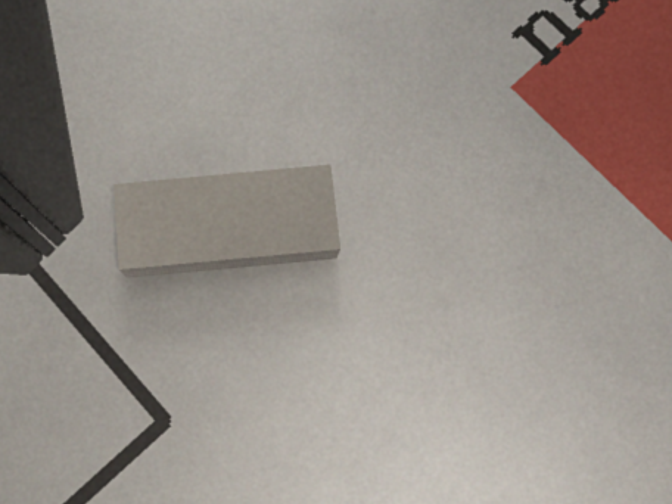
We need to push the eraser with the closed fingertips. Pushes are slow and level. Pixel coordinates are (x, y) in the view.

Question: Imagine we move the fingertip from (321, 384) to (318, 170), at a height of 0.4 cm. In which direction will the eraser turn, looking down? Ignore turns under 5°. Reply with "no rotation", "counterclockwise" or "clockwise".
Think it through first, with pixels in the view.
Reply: In the view, it goes mostly up.
The center of mass is at (227, 222).
The push's line passes right of the center of mass.
Pushing up, right of the center of mass, turns it counterclockwise.
Answer: counterclockwise
